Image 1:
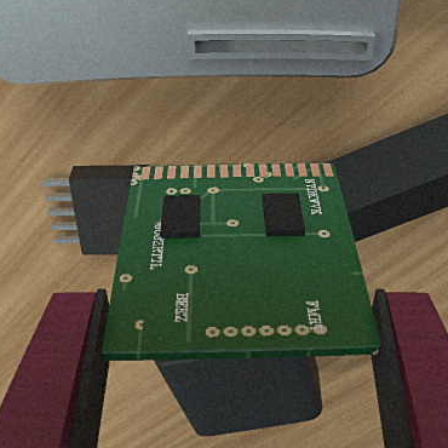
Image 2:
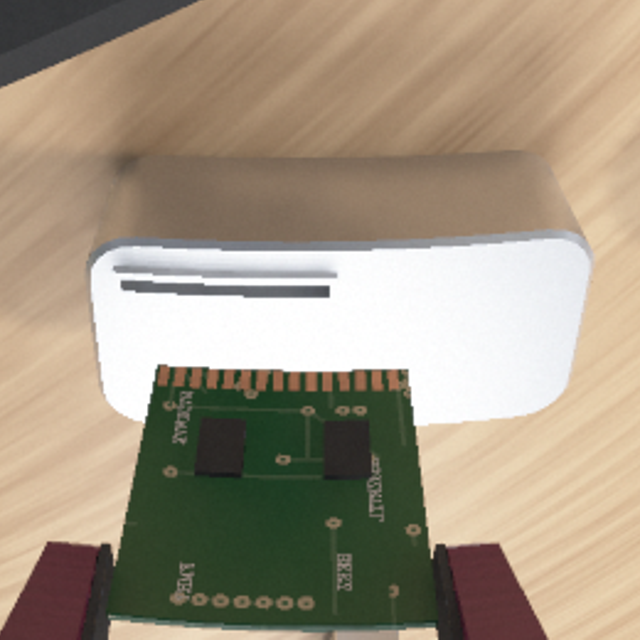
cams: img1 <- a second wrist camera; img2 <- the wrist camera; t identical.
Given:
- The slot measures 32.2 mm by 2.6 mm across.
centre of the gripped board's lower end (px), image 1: (234, 167)
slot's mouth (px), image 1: (281, 46)
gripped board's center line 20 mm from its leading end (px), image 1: (237, 248)
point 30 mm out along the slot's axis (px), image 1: (295, 127)
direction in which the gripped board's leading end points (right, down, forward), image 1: [-0.03, -0.67, 0.74]
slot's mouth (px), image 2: (224, 290)
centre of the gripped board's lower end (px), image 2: (282, 372)
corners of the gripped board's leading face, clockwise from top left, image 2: (156, 363), (408, 367), (407, 375), (157, 371)
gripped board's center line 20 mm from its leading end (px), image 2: (277, 492)
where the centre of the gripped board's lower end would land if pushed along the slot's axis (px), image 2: (283, 250)
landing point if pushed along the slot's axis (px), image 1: (233, 86)
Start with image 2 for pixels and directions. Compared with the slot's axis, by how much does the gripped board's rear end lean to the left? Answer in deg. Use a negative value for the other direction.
1
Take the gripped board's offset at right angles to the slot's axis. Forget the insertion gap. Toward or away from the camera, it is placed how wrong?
Too much toward the camera
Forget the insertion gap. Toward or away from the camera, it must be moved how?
Away from the camera
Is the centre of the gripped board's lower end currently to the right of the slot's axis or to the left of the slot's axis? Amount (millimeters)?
8.6 mm right
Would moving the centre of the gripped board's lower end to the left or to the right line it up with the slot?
left
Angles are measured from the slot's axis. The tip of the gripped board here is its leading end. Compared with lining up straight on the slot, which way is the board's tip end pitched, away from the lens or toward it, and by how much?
Toward the lens, 2°
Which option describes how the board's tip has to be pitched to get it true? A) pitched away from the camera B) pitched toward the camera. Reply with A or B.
A
